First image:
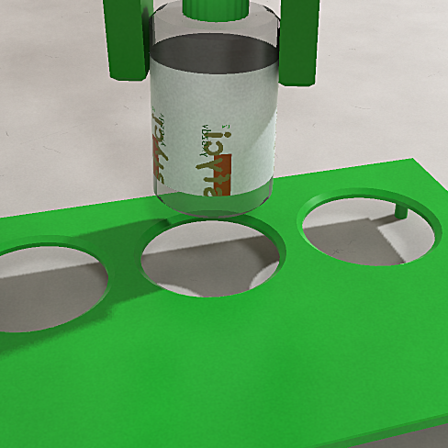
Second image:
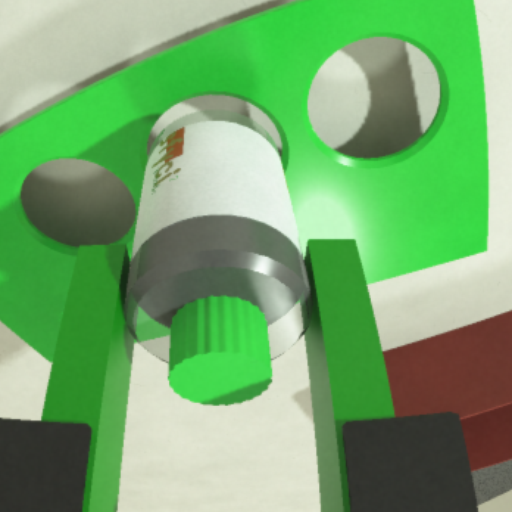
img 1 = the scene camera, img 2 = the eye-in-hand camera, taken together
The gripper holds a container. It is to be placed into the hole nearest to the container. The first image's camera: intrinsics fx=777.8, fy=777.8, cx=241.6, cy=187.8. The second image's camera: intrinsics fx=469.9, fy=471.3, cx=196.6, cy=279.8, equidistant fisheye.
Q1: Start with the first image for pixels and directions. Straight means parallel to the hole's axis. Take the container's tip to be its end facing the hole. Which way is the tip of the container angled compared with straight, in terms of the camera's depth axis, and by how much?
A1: Toward the camera, 2°
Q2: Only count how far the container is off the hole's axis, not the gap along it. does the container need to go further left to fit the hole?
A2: yes
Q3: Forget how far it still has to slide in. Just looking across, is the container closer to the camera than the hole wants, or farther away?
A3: farther away
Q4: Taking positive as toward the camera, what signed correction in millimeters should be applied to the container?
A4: +8.3 mm
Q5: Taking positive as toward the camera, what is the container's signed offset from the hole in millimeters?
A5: -8.3 mm
